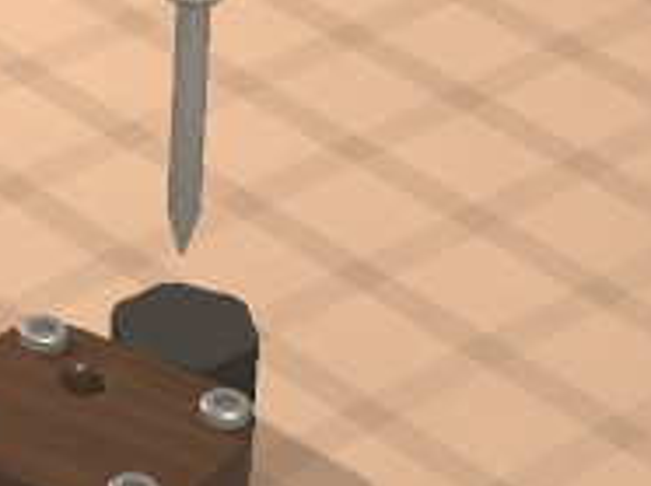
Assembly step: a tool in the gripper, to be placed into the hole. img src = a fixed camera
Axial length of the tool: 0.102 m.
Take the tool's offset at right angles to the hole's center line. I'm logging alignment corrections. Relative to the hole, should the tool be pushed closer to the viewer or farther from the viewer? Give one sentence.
It should be pushed farther from the viewer.
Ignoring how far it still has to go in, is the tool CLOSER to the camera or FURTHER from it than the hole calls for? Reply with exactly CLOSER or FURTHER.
CLOSER
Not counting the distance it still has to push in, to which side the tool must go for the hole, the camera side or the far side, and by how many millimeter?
To the far side, 2 mm.
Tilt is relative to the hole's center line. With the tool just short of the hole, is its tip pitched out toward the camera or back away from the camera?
Out toward the camera
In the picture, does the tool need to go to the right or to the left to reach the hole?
It needs to go to the left.
